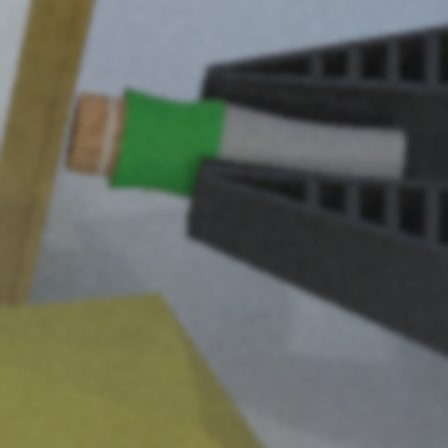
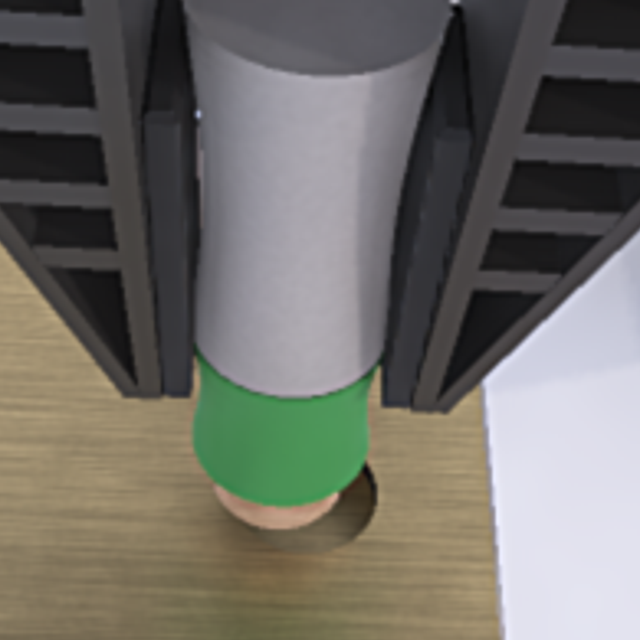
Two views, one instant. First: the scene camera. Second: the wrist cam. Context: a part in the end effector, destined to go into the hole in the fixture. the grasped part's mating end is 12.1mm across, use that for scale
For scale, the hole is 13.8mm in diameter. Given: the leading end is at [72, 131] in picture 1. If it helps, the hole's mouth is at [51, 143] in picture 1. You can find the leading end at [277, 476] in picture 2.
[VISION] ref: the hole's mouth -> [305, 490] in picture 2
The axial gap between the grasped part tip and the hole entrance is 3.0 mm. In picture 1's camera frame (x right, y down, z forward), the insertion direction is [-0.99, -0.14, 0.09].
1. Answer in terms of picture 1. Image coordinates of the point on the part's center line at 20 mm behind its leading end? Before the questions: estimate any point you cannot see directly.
[206, 152]
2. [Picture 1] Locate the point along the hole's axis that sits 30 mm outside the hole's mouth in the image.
[253, 170]
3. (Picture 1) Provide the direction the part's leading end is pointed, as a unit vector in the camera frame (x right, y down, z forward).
[-0.98, -0.16, 0.07]
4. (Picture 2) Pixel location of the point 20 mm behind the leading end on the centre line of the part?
[289, 329]
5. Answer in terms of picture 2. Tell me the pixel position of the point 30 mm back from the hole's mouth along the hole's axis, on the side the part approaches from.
[332, 267]
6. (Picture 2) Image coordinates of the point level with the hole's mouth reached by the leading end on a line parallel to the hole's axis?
[275, 493]
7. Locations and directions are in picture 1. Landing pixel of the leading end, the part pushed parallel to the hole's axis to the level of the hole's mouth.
[53, 128]
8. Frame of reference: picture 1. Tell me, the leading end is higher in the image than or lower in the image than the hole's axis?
higher
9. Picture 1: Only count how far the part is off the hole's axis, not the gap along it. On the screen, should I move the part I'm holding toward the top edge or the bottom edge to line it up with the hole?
bottom
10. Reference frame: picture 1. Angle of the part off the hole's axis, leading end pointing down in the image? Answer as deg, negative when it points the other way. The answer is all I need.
-1
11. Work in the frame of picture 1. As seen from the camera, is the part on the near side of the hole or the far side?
far
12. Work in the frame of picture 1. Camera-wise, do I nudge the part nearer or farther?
nearer
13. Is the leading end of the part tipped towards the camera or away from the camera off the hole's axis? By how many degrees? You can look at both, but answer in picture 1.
1° towards
